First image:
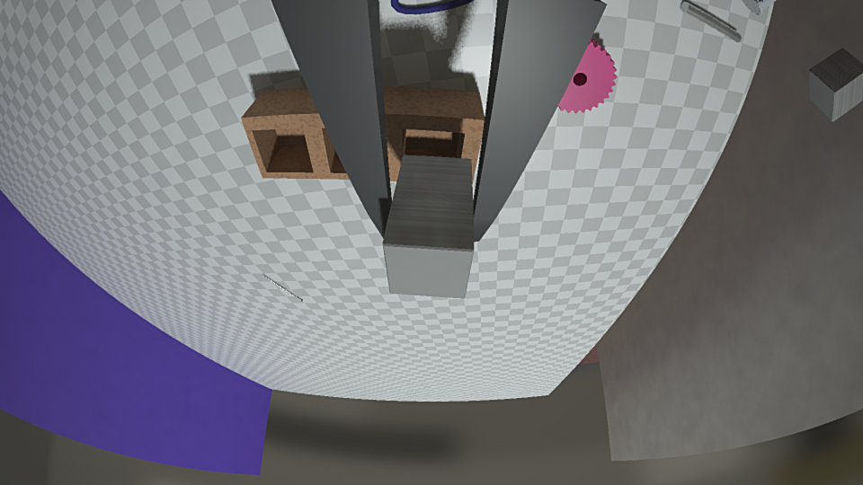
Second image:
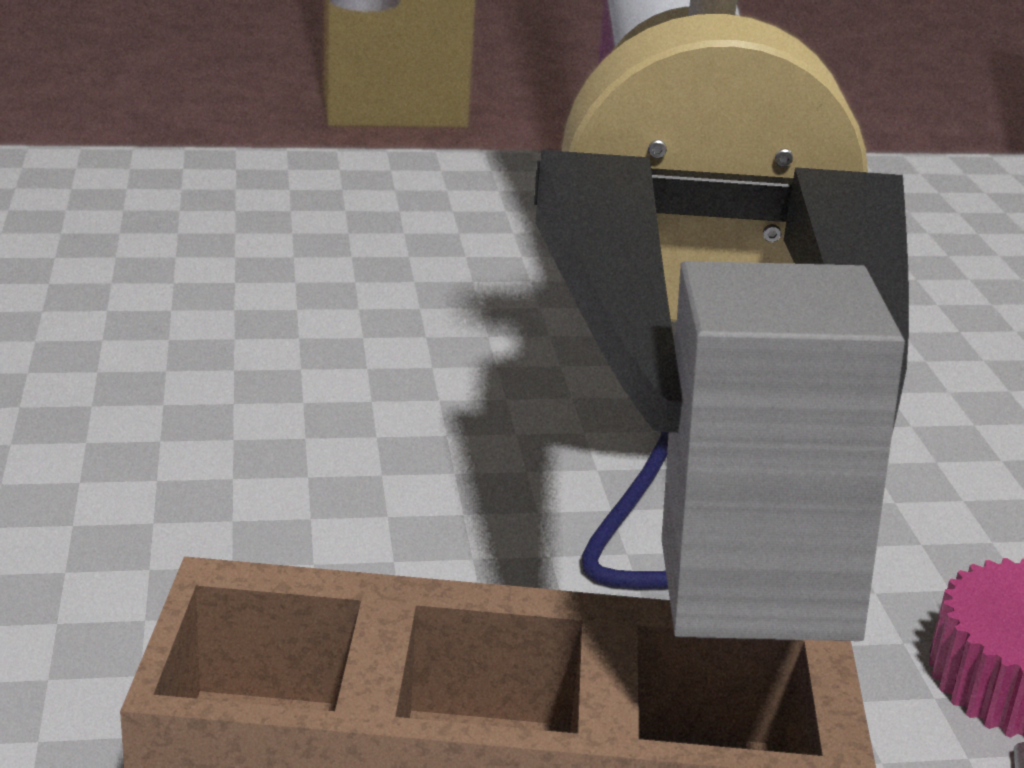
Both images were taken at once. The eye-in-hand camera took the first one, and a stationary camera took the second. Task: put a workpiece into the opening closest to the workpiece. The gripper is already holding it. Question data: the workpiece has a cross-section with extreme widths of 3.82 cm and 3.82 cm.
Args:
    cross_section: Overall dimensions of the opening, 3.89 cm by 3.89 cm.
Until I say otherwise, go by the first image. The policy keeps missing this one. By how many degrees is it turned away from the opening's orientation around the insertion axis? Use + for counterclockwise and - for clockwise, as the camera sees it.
3°
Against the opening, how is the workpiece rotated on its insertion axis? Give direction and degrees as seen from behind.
Anticlockwise 3°
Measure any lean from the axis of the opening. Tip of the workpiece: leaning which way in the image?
Right
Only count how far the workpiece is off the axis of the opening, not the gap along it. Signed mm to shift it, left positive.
3 mm
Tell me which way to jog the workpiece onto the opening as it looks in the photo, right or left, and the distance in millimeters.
Left, 3 millimeters
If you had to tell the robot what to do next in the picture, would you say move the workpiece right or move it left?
I'd say move it left.
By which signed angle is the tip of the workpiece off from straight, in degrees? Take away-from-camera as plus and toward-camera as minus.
+4°
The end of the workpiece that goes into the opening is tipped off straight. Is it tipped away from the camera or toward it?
away
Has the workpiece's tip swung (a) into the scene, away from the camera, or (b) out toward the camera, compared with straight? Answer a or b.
a
